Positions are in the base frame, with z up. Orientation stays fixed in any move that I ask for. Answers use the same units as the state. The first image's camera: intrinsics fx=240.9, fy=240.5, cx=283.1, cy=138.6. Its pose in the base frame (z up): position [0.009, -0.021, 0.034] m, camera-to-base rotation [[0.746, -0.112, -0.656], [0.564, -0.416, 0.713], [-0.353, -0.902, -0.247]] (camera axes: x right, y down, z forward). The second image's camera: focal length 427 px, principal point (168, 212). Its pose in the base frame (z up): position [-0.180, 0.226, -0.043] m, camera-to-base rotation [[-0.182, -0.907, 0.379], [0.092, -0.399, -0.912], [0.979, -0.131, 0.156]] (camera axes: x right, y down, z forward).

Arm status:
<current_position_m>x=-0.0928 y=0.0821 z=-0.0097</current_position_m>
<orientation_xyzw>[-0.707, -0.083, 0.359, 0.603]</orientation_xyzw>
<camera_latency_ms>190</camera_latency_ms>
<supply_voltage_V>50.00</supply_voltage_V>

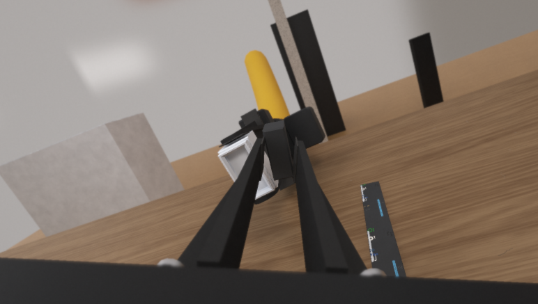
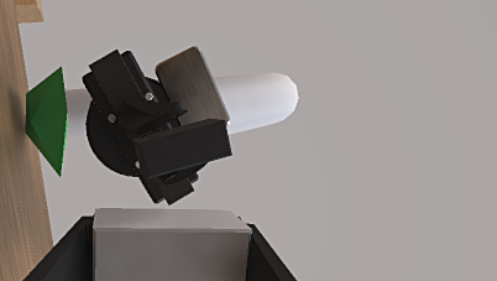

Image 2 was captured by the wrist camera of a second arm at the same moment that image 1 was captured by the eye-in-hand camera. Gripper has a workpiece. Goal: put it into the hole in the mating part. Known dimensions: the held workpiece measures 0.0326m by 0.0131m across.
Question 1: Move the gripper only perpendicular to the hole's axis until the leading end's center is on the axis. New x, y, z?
x=-0.1170 y=0.0628 z=-0.0229
